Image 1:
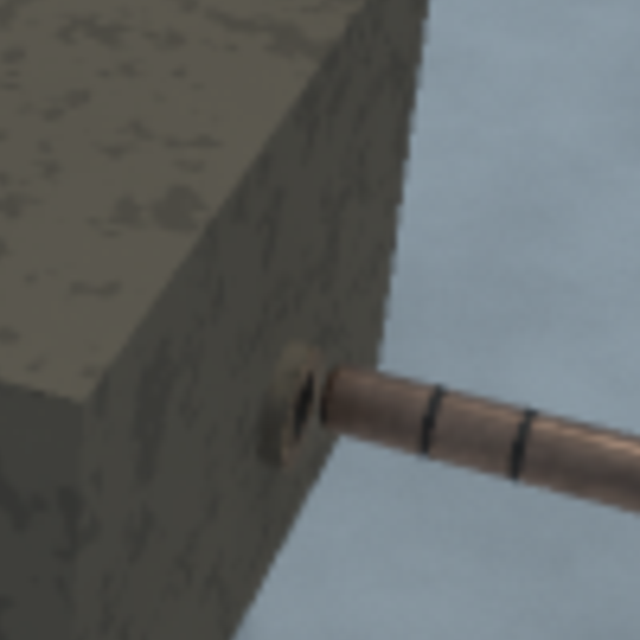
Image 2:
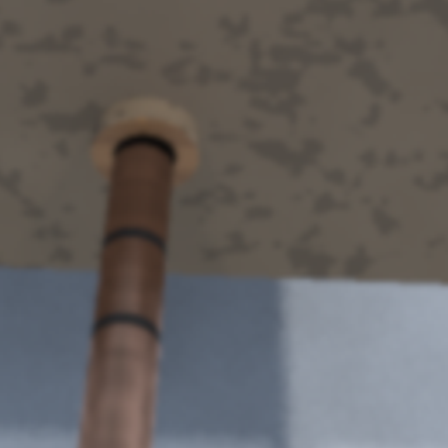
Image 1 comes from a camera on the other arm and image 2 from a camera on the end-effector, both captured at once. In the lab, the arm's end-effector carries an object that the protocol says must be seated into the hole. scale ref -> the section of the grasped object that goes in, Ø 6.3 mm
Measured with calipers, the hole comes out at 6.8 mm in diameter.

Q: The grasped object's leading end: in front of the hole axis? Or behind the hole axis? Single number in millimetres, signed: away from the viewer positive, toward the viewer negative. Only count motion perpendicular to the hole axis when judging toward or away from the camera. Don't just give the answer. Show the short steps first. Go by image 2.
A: Image 2: leading end at [143, 159], hole at [145, 155]
Image 1: leading end at [326, 394], hole at [302, 408]
Let g be the gap along the axis, d the offset away from image 2's camera, and s the offset to the right in image 2
s ≈ -0.1 mm
In image 2 it looks 0.4 mm out along the axis: 0.81 g + 0.58 d = 0.4
In image 1 it looks -1.7 mm across the axis (down is positive): 0.84 d - 0.54 s = -1.7
Solving: g = 2.0 mm, d = -2.1 mm
=> -2.1
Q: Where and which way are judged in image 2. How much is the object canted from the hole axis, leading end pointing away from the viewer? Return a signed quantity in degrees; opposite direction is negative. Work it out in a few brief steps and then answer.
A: If it were straight, the object would be seen about 55° from end-on
It's seen about 54° from end-on
Its tail end leans 55 - 54 = 1° toward the viewer, so its leading end points away from the viewer
=> 1
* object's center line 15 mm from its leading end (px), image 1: [500, 439]
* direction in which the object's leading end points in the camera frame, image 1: [-0.88, -0.24, 0.42]
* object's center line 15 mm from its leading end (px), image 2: [127, 317]
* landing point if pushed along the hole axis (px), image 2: [144, 141]
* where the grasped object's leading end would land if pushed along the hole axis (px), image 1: [304, 389]
